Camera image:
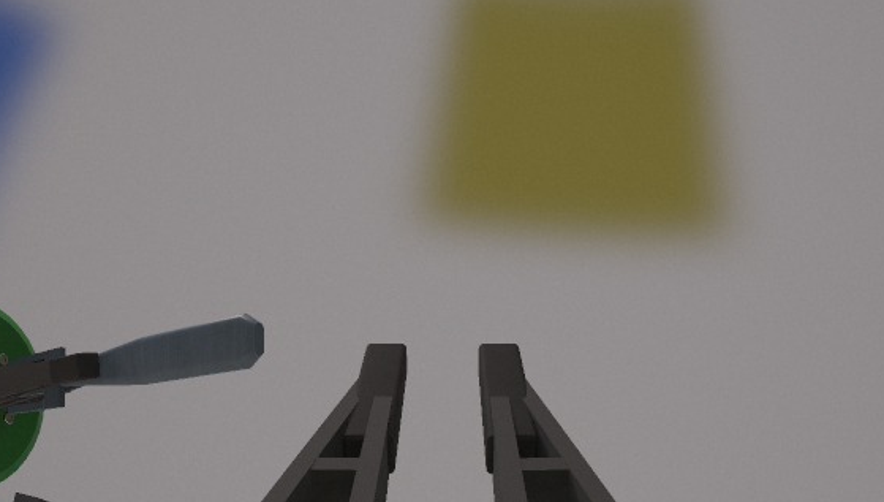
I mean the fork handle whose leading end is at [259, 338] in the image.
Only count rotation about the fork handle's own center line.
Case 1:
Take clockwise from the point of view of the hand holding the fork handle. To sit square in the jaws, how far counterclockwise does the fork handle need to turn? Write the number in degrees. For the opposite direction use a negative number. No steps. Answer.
-9
